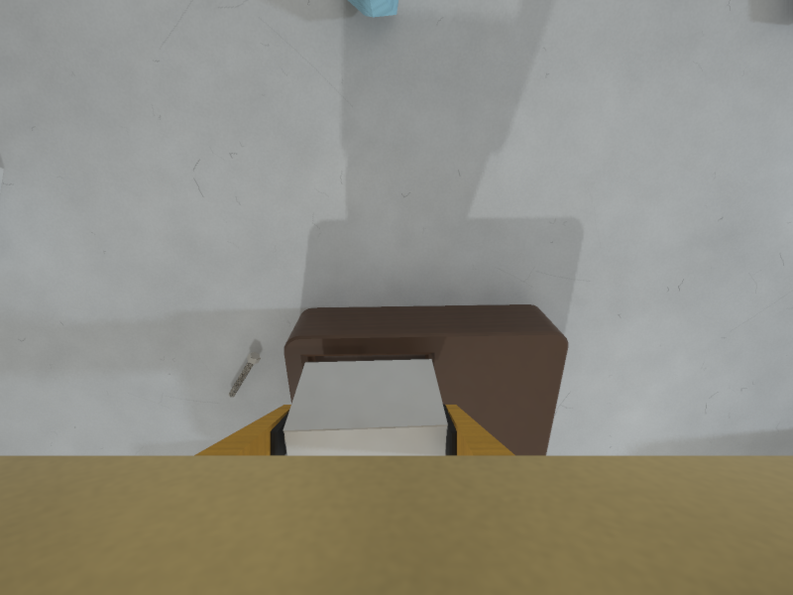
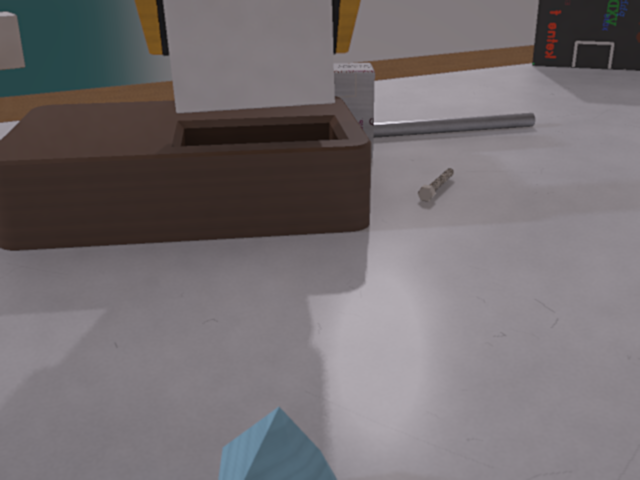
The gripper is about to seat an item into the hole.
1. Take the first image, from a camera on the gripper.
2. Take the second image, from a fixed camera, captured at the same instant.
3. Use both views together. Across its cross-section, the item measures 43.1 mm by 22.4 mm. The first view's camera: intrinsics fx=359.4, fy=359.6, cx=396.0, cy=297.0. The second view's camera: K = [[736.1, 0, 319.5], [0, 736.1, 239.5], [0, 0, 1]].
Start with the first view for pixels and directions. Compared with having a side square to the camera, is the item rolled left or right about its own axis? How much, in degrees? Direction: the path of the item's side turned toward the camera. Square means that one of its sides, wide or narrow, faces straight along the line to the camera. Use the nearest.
Left, 3°
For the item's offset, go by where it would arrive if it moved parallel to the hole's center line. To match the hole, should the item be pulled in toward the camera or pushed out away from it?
Pushed out
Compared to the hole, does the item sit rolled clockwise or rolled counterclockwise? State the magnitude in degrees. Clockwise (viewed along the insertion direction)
0°
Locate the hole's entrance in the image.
[369, 386]
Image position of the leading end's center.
[369, 387]
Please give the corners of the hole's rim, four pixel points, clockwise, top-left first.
[306, 359], [429, 357], [427, 411], [313, 413]
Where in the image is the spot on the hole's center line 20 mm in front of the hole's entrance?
[366, 422]
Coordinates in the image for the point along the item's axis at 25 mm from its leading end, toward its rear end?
[368, 441]
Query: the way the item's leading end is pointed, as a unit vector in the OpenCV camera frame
[-0.05, -0.40, 0.92]
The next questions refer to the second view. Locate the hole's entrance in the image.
[259, 129]
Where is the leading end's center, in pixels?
[255, 99]
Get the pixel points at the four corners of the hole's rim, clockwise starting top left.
[183, 122], [329, 116], [341, 137], [179, 144]
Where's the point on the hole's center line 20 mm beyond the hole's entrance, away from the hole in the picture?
[256, 62]
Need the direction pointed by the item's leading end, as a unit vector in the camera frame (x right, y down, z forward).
[0.04, 0.92, 0.39]
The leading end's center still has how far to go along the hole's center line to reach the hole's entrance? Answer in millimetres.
10.8 mm
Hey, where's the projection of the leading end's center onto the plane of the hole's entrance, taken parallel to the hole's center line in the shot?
[256, 136]
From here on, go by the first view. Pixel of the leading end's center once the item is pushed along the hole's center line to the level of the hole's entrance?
[371, 369]
